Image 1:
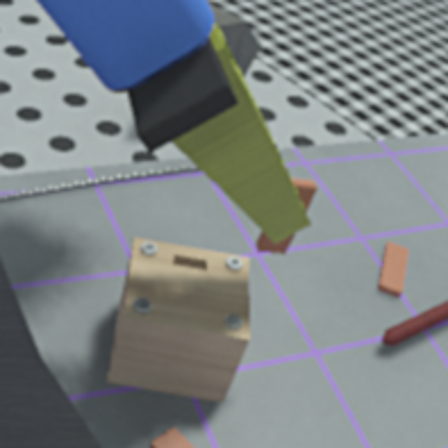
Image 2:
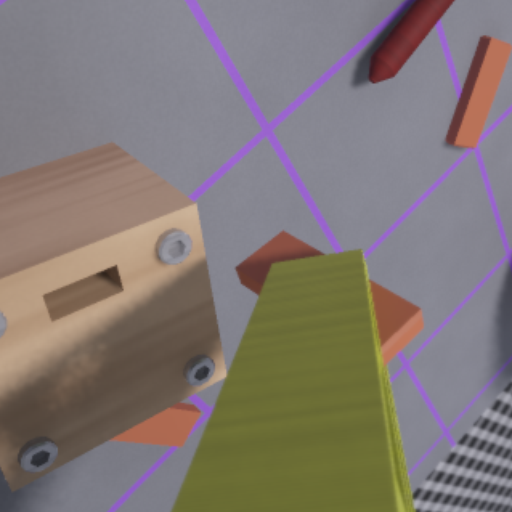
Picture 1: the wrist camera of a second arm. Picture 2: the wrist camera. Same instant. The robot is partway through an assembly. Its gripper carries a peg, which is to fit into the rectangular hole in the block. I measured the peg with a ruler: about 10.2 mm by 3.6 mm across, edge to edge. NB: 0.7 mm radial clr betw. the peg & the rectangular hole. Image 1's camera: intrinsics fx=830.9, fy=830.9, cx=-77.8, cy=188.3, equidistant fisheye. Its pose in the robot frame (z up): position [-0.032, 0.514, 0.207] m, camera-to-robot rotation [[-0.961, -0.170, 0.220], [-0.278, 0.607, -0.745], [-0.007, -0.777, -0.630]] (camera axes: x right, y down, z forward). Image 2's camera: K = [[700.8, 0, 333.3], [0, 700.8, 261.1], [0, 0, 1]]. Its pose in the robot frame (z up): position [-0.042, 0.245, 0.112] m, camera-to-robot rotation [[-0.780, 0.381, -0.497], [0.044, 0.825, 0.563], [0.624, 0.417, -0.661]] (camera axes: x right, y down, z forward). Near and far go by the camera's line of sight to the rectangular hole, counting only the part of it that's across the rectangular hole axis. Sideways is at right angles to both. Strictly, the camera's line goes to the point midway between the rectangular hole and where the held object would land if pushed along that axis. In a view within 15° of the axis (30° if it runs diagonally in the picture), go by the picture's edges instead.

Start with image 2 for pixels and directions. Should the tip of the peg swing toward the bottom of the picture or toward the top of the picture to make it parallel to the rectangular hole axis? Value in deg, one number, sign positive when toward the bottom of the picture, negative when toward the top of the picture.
-4.2
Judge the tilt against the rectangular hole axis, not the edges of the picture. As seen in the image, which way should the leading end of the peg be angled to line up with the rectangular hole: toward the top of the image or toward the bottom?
top
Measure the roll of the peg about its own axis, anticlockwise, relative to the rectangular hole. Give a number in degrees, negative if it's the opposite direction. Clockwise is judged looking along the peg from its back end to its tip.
12.1
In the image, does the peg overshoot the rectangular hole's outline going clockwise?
No.
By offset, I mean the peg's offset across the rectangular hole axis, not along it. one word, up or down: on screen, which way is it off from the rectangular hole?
up
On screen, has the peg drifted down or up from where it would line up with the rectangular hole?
Up
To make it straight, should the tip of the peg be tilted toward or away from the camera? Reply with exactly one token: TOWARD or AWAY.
AWAY
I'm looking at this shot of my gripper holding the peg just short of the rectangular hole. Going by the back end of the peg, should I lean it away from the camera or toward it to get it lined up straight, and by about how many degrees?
Toward the camera, 3.7°
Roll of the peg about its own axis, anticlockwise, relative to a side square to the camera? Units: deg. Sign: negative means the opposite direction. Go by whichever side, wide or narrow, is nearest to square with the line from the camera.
-28.5
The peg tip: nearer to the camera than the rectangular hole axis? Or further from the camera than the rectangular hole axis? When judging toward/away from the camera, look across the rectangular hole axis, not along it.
further
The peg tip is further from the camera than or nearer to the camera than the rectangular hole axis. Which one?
further
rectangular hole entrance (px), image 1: (190, 262)
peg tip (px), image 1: (269, 250)
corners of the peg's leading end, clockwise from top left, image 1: (256, 246), (280, 249), (282, 254), (258, 251)
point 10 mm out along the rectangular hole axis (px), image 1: (196, 240)
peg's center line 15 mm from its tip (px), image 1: (285, 217)
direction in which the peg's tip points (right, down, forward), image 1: [-0.08, 0.74, 0.66]
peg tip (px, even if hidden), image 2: (259, 255)
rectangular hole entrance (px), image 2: (84, 293)
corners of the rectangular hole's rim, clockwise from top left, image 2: (42, 295), (116, 264), (123, 291), (51, 322)
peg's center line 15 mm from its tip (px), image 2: (325, 295)
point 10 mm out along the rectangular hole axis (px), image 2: (112, 324)
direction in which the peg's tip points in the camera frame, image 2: [-0.70, -0.40, 0.60]
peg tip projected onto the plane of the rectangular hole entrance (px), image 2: (225, 229)
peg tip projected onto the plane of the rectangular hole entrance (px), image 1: (261, 273)
